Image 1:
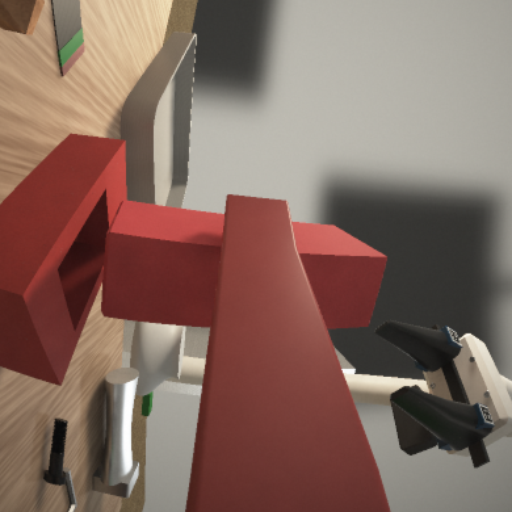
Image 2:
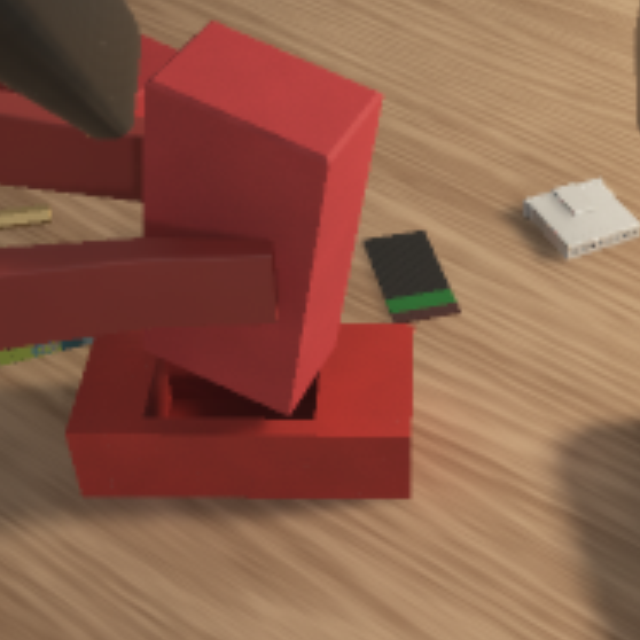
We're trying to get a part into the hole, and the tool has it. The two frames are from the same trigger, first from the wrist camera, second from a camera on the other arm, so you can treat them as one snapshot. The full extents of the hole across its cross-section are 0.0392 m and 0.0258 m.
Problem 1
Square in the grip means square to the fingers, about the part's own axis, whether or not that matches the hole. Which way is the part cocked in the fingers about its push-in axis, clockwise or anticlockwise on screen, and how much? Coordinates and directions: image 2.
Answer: clockwise, 22°
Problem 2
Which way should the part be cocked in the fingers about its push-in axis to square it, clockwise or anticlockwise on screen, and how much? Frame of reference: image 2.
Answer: anticlockwise, 22°
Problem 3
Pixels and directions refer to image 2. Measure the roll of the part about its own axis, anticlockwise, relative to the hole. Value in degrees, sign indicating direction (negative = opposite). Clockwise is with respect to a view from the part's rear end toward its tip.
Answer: -22
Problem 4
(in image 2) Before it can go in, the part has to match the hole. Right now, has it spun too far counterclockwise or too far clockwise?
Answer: clockwise
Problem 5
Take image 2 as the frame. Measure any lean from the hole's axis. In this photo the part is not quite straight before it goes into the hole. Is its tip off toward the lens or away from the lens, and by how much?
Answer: Away from the lens, 9°
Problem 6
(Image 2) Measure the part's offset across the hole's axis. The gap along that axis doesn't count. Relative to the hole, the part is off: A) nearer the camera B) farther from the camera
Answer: B
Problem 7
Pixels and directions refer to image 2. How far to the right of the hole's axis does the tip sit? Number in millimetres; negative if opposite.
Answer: 2
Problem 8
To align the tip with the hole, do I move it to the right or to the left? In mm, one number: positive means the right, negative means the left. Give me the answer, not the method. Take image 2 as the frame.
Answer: -2
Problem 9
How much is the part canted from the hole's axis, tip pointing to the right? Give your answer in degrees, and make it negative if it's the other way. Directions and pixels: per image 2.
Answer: -7
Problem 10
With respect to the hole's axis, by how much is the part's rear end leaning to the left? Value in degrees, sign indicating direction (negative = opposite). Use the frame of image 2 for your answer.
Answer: -7
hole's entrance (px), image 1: (89, 256)
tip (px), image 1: (110, 251)
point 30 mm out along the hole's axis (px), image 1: (186, 272)
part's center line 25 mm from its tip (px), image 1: (192, 261)
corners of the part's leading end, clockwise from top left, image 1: (120, 202), (114, 262), (100, 311), (106, 233)
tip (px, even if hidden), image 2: (241, 350)
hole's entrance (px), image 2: (236, 378)
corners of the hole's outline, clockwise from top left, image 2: (161, 339), (322, 342), (314, 419), (142, 417)
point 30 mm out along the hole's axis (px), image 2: (224, 284)
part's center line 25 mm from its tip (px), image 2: (248, 280)
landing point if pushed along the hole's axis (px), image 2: (243, 370)
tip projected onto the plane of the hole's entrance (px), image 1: (89, 247)
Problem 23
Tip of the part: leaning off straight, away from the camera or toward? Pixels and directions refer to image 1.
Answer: Toward
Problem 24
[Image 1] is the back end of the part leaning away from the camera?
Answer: yes
